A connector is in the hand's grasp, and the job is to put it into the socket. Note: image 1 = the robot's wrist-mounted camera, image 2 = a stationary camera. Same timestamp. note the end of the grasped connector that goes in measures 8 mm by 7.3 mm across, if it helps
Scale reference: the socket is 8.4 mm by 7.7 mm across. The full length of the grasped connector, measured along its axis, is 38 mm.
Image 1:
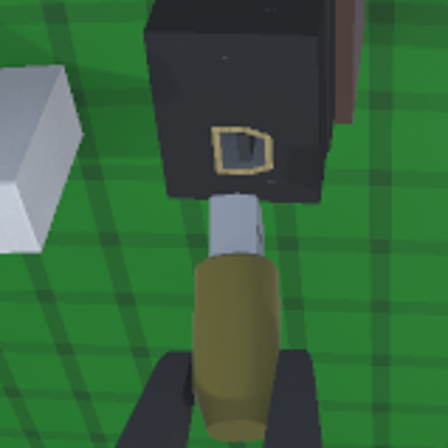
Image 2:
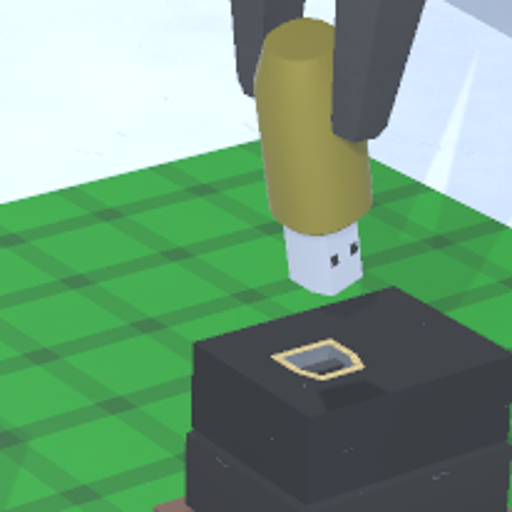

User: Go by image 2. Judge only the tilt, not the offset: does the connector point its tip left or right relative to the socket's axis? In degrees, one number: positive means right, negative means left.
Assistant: +7.4

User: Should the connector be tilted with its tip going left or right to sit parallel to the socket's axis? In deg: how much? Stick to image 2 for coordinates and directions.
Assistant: 7.4° left

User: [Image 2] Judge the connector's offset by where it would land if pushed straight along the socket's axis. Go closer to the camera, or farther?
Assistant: Farther.

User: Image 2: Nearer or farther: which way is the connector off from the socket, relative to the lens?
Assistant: Nearer

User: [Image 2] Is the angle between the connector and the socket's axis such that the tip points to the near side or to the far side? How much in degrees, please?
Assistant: 14.2° to the far side

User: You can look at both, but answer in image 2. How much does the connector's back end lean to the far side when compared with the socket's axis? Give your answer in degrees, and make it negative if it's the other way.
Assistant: -14.2

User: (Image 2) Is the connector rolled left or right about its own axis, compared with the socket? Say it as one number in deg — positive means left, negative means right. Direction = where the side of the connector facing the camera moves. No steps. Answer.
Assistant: -5.4
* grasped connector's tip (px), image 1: [237, 205]
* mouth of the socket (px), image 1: [242, 151]
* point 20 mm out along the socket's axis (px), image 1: [225, 235]
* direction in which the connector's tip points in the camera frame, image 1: [-0.09, -0.92, 0.38]
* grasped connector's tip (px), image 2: [329, 277]
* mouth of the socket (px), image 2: [321, 360]
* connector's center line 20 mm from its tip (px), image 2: [315, 157]
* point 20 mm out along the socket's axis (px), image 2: [328, 227]
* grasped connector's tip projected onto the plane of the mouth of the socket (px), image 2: [325, 363]
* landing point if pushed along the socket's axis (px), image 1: [248, 151]
